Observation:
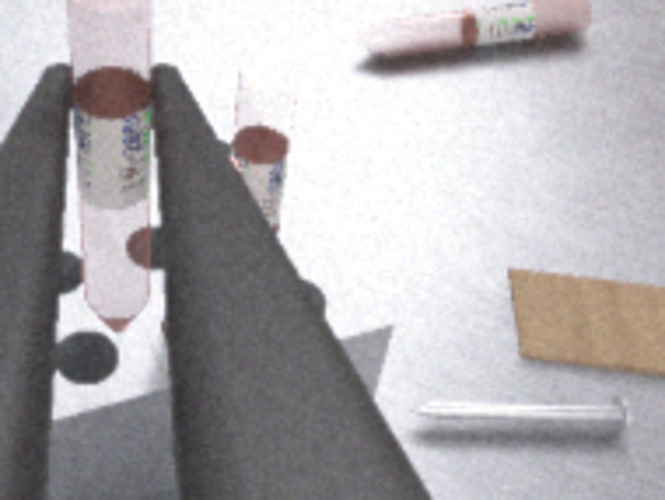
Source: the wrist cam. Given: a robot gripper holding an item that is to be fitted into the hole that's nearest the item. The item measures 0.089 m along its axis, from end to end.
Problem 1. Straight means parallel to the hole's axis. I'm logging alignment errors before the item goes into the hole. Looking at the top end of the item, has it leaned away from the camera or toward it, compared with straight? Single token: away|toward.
toward

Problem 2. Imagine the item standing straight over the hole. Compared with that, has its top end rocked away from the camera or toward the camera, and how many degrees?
Toward the camera, 2 degrees.

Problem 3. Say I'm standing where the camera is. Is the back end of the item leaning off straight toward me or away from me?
Toward

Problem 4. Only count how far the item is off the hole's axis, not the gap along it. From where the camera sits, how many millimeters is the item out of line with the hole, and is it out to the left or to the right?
6.8 mm, to the right
